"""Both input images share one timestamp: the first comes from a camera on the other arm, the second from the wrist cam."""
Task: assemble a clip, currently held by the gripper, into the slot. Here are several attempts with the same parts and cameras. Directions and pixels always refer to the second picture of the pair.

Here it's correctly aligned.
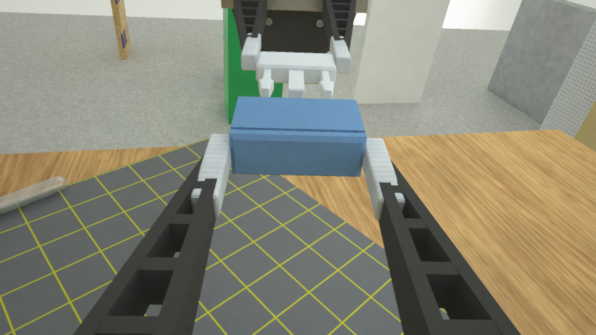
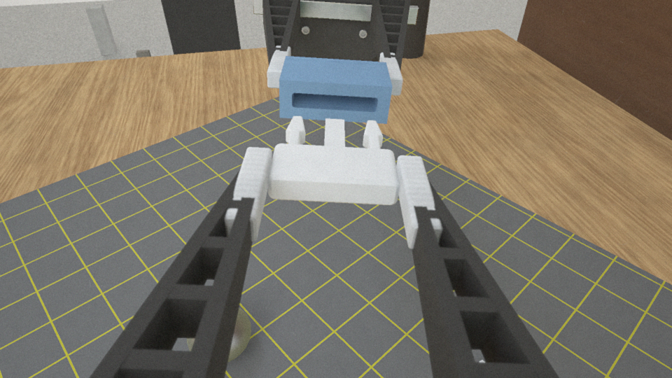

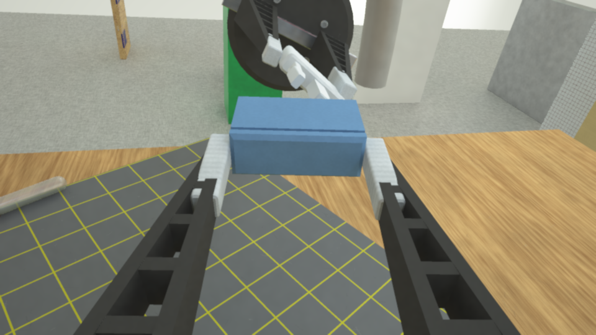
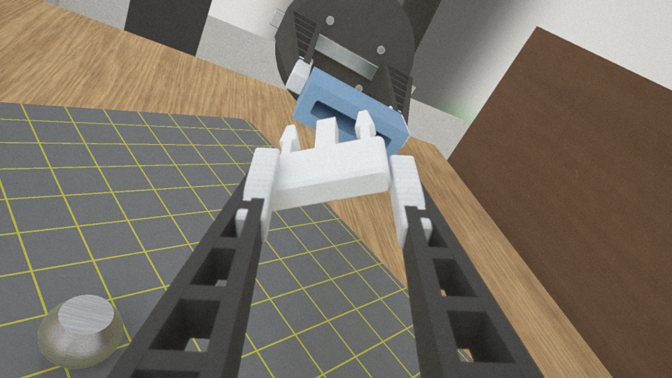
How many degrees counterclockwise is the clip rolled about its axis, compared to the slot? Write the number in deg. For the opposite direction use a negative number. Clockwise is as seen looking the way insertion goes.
+41
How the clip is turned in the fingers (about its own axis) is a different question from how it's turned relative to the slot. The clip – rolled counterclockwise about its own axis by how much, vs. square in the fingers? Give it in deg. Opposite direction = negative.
+16
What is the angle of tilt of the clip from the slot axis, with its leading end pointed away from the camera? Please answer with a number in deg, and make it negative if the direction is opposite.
-9
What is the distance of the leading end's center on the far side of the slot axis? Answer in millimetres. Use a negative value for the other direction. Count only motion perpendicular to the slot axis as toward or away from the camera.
-5
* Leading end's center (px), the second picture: [327, 124]
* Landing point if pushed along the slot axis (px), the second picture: [328, 114]
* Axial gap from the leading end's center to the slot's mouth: 11 mm

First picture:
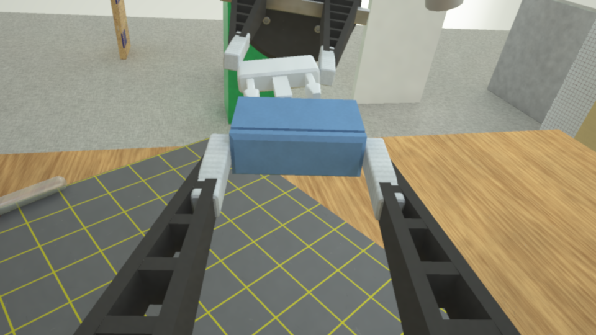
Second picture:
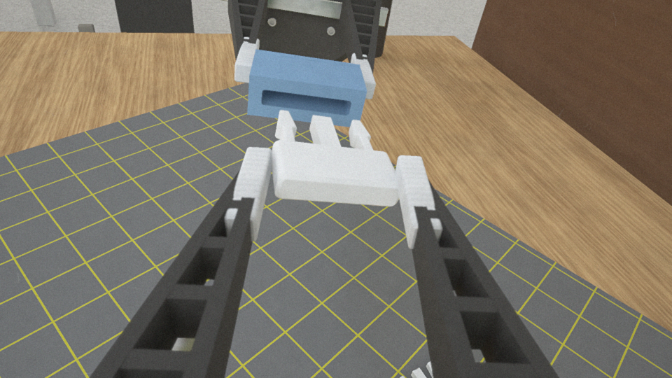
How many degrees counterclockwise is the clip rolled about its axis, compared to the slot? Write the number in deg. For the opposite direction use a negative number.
-4
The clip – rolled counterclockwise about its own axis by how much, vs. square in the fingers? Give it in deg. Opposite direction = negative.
-11
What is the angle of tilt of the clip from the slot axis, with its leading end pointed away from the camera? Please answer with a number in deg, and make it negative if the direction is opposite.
-2
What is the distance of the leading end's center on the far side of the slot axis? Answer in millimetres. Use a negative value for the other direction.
+1
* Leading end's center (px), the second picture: [319, 122]
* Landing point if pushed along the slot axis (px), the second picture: [318, 105]
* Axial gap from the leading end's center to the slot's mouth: 11 mm

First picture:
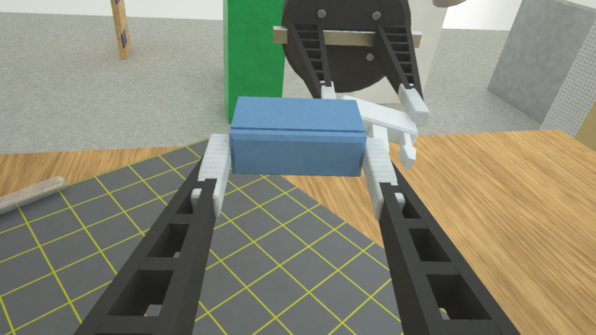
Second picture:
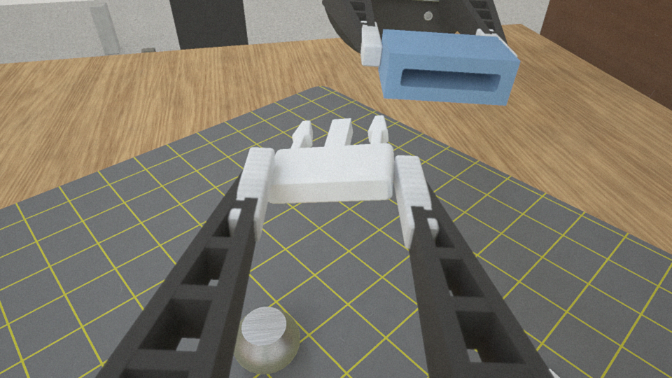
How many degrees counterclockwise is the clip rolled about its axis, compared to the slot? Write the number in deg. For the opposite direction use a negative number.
+12
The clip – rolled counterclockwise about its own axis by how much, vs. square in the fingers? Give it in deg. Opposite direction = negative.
+12
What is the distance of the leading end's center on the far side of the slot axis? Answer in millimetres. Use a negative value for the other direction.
+4
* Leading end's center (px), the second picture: [343, 125]
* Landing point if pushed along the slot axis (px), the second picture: [343, 122]
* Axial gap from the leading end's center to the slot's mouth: 2 mm

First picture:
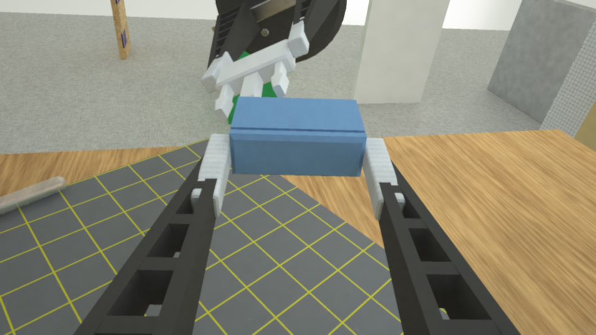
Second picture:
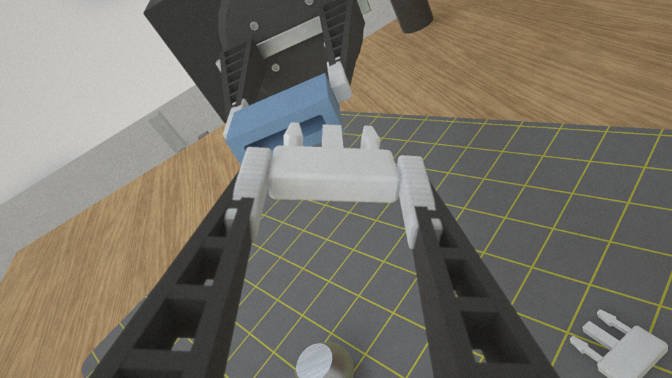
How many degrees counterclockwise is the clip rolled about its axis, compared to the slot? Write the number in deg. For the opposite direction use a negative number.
-26
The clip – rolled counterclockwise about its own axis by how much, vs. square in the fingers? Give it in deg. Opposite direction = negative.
0
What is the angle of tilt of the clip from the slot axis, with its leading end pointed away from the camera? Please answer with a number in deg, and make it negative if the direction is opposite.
+3
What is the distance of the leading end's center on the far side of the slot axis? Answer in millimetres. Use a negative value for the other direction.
-7
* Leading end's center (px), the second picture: [331, 131]
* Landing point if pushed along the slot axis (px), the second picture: [329, 118]
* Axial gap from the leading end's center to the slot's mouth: 9 mm
